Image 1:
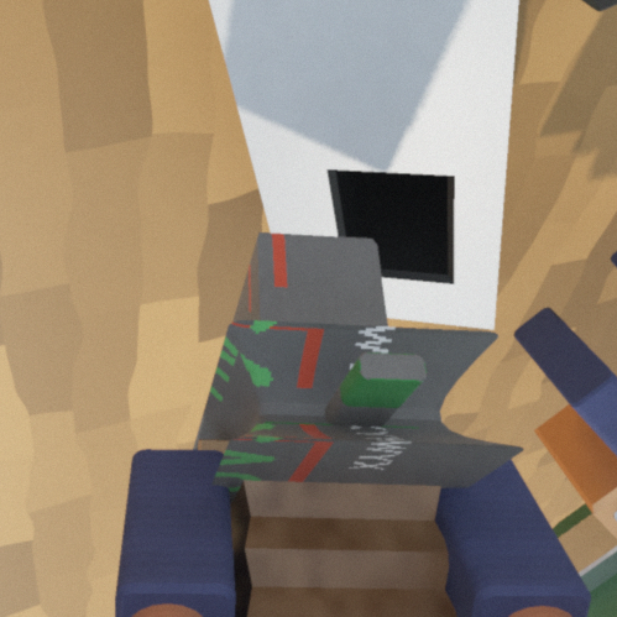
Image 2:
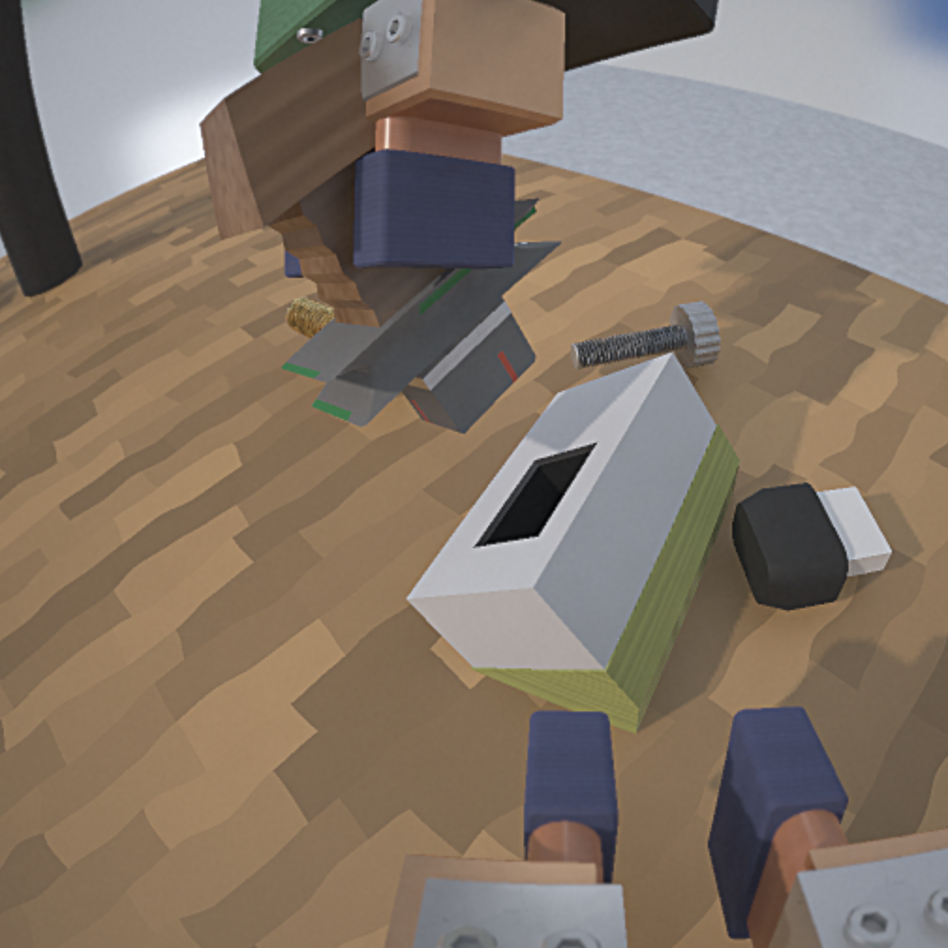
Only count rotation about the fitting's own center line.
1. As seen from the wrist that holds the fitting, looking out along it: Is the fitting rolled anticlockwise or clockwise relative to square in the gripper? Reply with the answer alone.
Clockwise
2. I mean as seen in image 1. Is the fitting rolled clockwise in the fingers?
Yes
